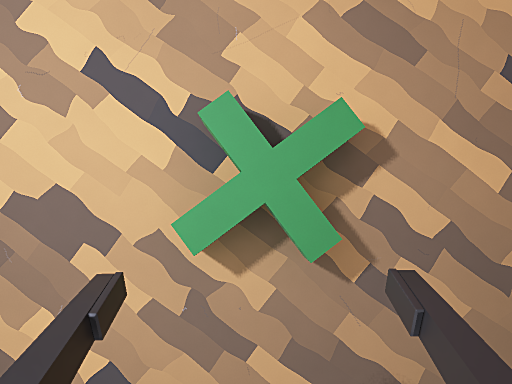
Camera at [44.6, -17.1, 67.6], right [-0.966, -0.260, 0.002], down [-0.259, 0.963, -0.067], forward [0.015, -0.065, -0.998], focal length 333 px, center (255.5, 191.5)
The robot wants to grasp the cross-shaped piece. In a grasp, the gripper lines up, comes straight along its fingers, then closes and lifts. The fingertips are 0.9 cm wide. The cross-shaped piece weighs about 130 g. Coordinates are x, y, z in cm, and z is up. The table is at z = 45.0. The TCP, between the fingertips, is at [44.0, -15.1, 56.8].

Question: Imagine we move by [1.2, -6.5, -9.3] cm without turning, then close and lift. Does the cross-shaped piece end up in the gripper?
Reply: No

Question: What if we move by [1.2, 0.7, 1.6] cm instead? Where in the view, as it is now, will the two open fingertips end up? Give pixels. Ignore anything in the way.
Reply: [52, 308] and [358, 304]

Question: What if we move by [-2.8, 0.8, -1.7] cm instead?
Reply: [209, 314] and [436, 311]

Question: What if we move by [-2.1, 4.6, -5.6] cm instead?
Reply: [186, 366] and [360, 364]
